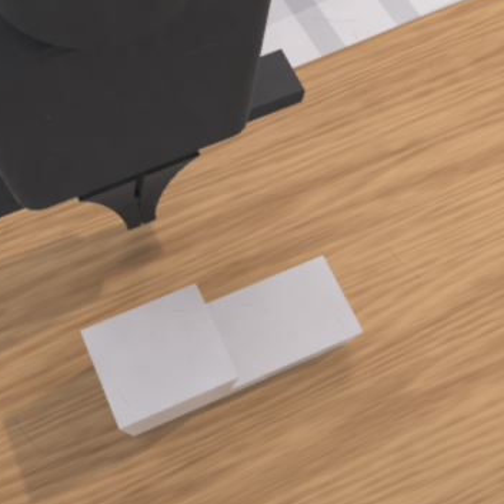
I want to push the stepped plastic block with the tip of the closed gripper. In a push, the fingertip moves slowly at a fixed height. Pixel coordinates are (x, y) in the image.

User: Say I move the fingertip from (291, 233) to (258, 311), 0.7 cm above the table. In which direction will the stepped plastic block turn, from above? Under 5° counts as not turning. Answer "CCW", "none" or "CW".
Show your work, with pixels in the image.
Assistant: In the image, it goes mostly down.
The center of mass is at (202, 352). Projected to the push's height, it's at (201, 358).
The push's line passes right of the center of mass.
Pushing down, right of the center of mass, turns it clockwise.
Answer: CW
